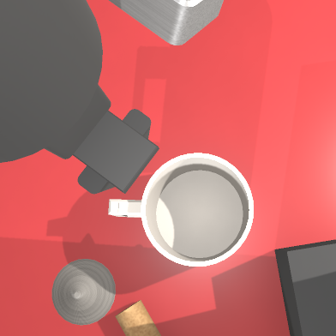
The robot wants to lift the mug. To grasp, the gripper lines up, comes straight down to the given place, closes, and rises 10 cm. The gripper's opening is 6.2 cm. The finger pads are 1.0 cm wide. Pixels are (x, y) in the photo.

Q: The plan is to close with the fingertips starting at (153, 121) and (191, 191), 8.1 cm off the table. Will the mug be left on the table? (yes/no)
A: yes
